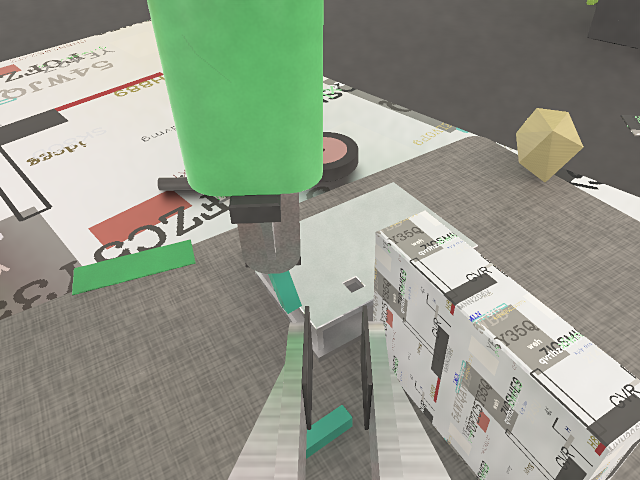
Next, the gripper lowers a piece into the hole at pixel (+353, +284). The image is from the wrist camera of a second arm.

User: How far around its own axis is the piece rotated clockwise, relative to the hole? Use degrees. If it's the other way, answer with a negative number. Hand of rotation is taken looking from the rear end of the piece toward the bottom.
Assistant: 1
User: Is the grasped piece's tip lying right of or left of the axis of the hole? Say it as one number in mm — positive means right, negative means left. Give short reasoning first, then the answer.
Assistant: Bottom at x=291, y=306, hole at x=353, y=284
Gap along the axis ≈ 8.8 mm
Pushed straight in, it lands at x=293, y=319
Its miss has a component of 62.6 px left
Scale that way ≈ 2.17 px/mm
Offset = 62.6 / 2.17 = 28.8 mm
Final answer: -28.8
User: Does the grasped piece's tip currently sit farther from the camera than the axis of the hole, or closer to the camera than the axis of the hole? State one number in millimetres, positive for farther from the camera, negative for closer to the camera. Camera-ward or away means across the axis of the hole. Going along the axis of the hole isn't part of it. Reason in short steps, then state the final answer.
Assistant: Bottom at x=291, y=306, hole at x=353, y=284
Gap along the axis ≈ 8.8 mm
Pushed straight in, it lands at x=293, y=319
Its miss has a component of 30.8 px closer to the camera
Scale that way ≈ 1.63 px/mm
Offset = 30.8 / 1.63 = 18.9 mm
Final answer: -18.9
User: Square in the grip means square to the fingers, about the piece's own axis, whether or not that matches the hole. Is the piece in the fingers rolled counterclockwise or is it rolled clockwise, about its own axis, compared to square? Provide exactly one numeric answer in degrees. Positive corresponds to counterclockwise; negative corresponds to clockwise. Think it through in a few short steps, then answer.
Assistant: Across its bottom, its midline runs from x=284, y=310 to x=298, y=302
Square in the fingers, that would run from x=283, y=307 to x=299, y=304
So it's rolled about 28° counterclockwise
Final answer: 28
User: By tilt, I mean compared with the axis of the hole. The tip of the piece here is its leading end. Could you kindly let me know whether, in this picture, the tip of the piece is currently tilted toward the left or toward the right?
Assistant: The tip is tilted toward the right.
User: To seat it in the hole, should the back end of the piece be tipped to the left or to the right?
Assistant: right
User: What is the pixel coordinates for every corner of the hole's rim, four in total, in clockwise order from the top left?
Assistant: x=343, y=282, x=355, y=276, x=364, y=285, x=351, y=292
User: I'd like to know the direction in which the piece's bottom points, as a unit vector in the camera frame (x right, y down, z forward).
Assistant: [0.24, 0.78, 0.57]
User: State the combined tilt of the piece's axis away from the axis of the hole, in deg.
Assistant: 12 degrees
